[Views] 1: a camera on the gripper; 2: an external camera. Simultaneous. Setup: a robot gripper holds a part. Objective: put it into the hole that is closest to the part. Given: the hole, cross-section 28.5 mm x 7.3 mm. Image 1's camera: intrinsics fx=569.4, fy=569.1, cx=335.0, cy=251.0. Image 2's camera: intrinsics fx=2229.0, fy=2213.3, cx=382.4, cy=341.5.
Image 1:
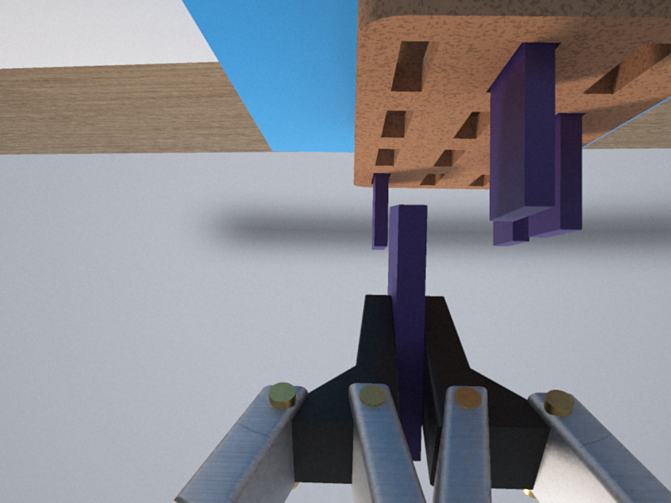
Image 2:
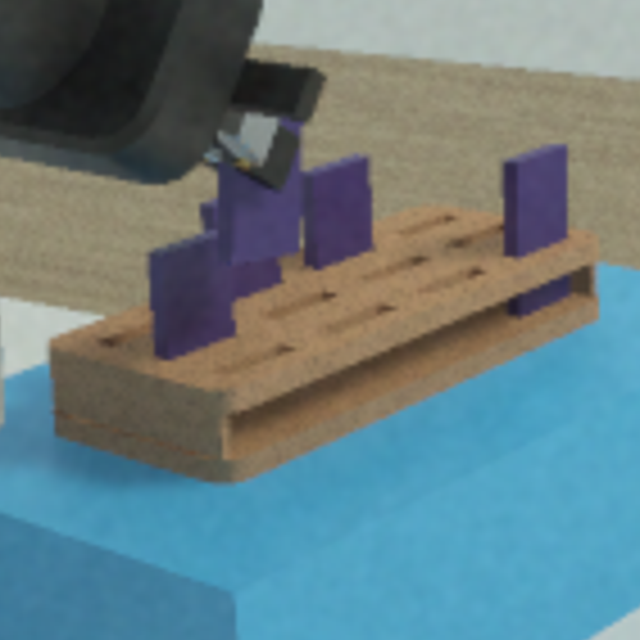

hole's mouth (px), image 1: (412, 69)
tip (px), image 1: (406, 205)
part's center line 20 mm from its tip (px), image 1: (404, 297)
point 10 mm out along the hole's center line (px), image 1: (412, 115)
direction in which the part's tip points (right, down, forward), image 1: [0.02, -1.00, -0.06]
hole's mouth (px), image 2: (253, 360)
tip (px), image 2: (259, 257)
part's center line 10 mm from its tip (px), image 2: (259, 221)
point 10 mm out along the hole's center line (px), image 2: (251, 325)
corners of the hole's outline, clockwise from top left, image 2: (208, 371), (279, 343), (298, 348), (227, 377)
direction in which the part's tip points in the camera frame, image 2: [-0.03, 0.97, 0.24]
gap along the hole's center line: 28.7 mm
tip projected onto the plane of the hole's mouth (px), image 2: (265, 356)
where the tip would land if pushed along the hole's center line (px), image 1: (408, 76)
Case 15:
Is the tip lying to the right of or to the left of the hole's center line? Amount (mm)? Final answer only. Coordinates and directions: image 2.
right, 3.1 mm
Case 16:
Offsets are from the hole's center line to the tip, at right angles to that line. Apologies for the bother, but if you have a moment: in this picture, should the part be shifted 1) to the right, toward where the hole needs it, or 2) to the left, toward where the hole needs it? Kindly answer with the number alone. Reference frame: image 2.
2
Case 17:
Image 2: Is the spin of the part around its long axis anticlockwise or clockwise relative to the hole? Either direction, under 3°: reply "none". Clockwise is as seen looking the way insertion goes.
none
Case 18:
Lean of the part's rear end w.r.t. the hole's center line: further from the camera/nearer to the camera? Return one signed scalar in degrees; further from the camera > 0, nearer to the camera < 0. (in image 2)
5
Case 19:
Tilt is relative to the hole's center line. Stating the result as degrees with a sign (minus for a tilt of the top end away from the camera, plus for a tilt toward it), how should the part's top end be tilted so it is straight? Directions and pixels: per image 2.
+5°
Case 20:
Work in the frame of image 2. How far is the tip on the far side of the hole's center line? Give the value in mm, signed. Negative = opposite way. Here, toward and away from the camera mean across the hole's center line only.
2.6
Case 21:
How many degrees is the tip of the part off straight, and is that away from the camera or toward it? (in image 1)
6°, toward the camera
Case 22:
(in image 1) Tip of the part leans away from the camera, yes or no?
No
